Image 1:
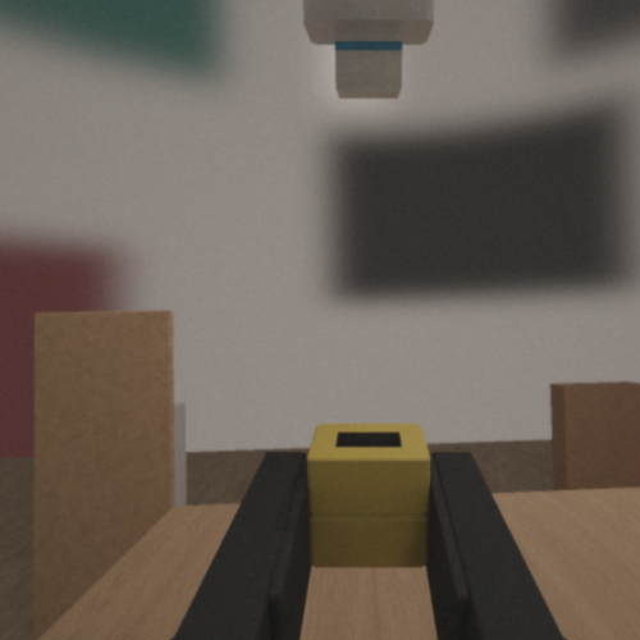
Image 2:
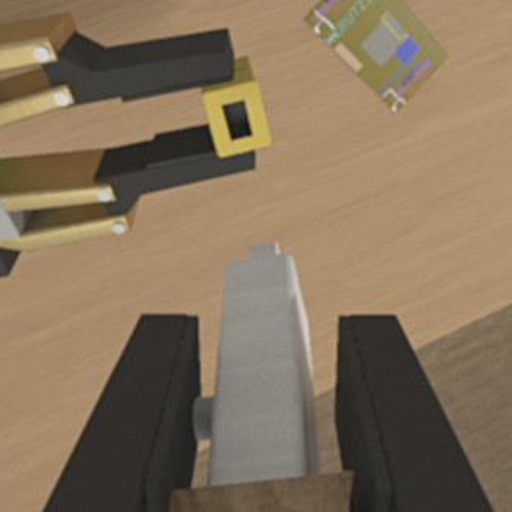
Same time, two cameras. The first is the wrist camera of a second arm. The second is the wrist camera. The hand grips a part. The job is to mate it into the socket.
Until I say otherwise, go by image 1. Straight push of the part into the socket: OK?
Not yet. Tilt the part's rear end 8° further from the camera, pivoting on its tip. Then guide it straight in.

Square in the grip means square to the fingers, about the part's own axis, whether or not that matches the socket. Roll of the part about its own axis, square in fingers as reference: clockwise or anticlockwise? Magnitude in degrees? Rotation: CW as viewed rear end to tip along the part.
Anticlockwise, 11°
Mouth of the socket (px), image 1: [368, 439]
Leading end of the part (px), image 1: [368, 95]
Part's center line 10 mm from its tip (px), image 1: [368, 33]
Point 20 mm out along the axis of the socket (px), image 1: [368, 345]
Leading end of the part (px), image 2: [267, 262]
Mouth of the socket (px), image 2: [237, 120]
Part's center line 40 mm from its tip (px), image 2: [269, 442]
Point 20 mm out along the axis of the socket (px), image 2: [244, 152]
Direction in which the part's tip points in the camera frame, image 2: [0.00, -0.54, 0.84]
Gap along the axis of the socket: 67 mm
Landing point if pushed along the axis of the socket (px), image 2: [237, 120]
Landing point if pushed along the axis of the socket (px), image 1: [368, 439]
